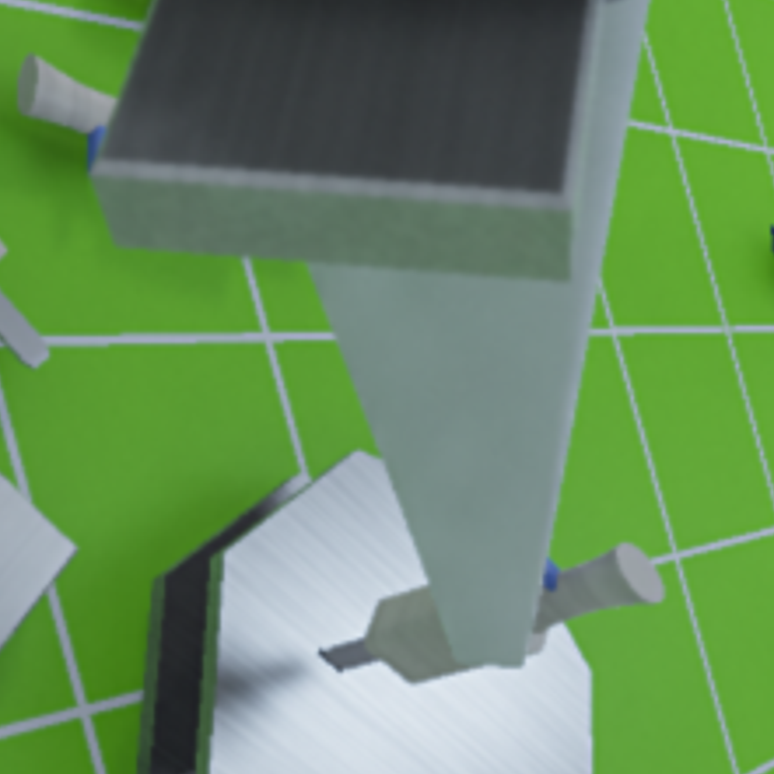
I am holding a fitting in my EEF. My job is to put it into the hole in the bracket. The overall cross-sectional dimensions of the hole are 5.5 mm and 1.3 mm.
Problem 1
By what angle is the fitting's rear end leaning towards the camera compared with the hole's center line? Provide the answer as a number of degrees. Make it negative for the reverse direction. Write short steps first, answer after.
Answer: If it were straight, the fitting would be seen about 44° from end-on
It's seen about 44° from end-on
Its rear end leans 44 - 44 = 0°
So: 0
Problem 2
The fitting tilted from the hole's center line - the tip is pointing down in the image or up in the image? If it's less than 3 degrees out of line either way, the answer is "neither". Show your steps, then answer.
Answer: Tip at [331, 660]
50 mm back along its center line: [583, 589]
If it were straight, that would be at [583, 590]
The difference has a component of 0.8 px up in the image
At about 7.51 px/mm, that's 0.8 / 7.51 = 0.1 mm
Its rear end leans asin(0.1 / 50) = 0° that way
So: neither
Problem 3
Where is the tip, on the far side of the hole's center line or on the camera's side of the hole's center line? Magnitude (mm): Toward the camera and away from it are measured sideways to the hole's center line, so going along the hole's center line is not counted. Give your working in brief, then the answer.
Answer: Tip at [331, 660], hole at [330, 661]
Gap along the axis ≈ 2.6 mm
Pushed straight in, it lands at [320, 664]
Its miss has a component of 11.3 px towards the camera
Scale that way ≈ 4.7 px/mm
Offset = 11.3 / 4.7 = 2.4 mm
So: Camera's side, 2.4 mm
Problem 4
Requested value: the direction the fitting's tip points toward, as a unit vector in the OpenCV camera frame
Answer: [-0.76, 0.22, 0.61]
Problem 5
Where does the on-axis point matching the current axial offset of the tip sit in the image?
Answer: [342, 657]
